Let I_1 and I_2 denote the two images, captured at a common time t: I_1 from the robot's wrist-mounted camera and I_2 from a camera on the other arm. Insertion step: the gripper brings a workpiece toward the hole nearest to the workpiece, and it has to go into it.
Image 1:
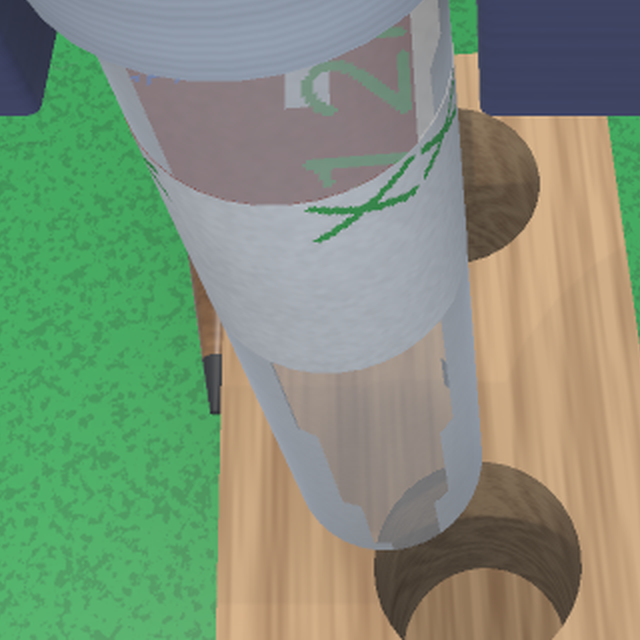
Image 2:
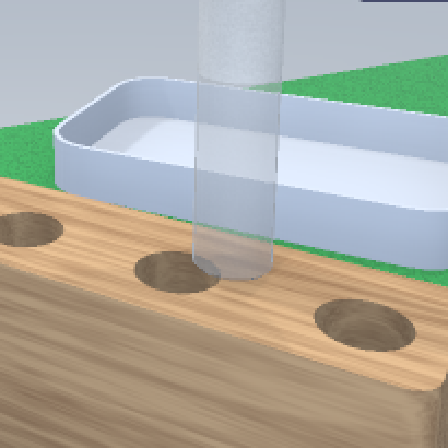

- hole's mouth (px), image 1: (477, 562)
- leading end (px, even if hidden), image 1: (390, 460)
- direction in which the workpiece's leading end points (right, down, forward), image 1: [0.01, 0.50, 0.87]
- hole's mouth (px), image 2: (176, 271)
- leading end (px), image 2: (231, 263)
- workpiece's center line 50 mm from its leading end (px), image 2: (239, 61)
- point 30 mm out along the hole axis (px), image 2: (179, 153)
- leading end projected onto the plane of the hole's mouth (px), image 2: (231, 268)
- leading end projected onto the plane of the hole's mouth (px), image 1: (391, 464)
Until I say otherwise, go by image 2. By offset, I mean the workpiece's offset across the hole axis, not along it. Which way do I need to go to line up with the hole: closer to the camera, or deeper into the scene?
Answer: Closer to the camera.
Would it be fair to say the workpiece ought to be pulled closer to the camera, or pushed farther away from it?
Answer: pulled
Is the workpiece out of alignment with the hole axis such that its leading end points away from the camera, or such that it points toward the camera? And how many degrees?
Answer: toward, 0.4°
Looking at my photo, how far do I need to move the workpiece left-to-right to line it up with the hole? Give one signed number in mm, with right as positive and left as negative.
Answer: -12.7 mm
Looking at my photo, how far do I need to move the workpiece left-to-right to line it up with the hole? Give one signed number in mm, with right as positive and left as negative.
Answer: -12.7 mm
